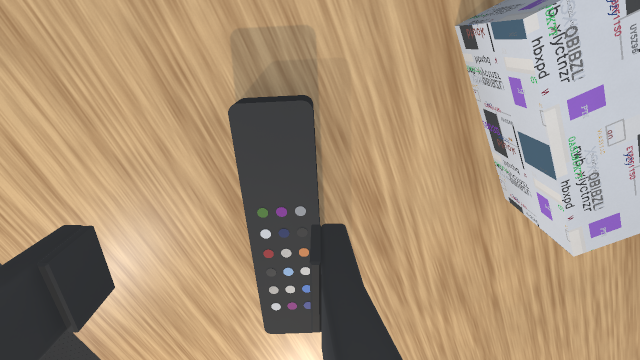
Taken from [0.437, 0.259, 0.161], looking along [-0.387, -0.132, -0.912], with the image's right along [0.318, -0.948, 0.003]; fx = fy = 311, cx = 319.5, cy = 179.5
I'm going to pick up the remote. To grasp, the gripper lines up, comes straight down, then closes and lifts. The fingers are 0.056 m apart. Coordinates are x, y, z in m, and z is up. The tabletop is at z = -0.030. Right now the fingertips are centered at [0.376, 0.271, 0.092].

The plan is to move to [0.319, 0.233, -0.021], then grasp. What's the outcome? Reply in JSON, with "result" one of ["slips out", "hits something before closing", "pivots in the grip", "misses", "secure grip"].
{"result": "hits something before closing"}

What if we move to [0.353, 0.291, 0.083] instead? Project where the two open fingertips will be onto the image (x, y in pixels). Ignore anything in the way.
[53, 278] and [228, 277]

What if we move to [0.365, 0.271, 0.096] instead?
[93, 299] and [298, 298]

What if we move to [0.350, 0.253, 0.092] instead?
[162, 336] and [341, 335]
